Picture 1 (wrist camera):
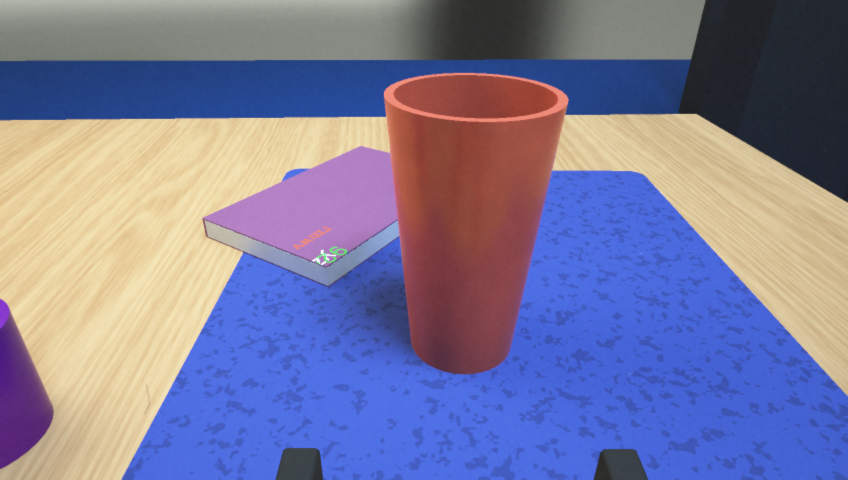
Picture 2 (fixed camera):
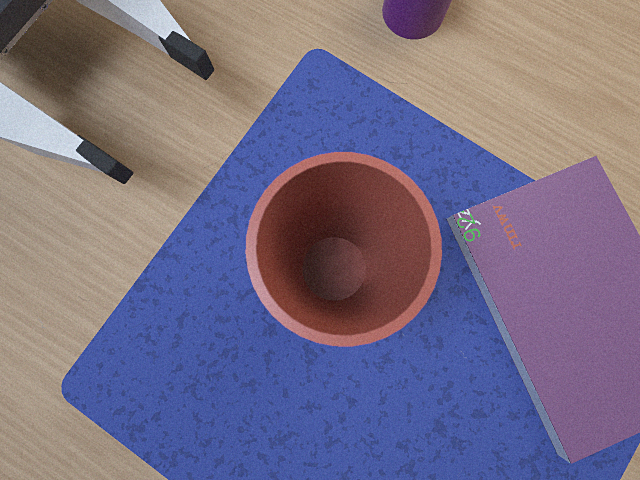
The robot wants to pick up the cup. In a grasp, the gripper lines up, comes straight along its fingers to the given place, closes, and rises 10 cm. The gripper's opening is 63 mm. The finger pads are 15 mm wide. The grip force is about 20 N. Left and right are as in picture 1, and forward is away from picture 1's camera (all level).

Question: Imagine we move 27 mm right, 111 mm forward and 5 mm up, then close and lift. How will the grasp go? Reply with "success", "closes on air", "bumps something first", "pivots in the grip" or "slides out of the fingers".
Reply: bumps something first

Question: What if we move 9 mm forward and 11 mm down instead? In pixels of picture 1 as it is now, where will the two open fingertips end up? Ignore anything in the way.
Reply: (331, 469) and (577, 469)
